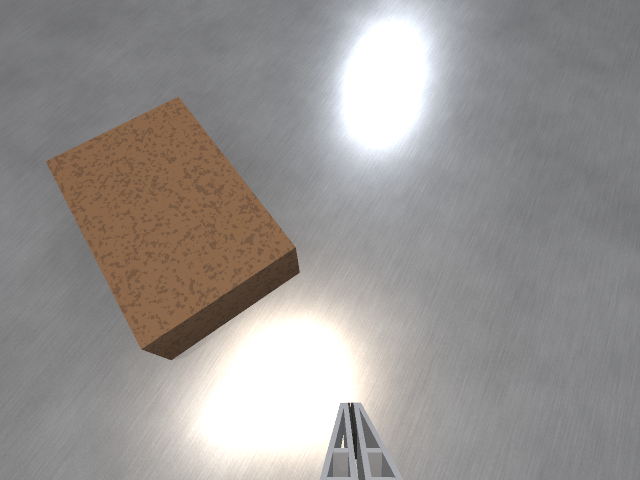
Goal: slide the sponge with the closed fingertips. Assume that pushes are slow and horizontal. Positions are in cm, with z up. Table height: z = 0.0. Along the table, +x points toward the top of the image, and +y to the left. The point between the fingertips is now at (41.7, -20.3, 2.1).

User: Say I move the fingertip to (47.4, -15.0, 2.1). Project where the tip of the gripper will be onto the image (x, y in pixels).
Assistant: (223, 271)

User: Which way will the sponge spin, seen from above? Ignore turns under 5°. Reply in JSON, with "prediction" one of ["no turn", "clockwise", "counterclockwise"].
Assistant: {"prediction": "no turn"}

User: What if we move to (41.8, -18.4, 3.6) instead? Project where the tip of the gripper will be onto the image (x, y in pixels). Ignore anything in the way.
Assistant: (296, 410)

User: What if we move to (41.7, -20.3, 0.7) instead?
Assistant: (348, 414)
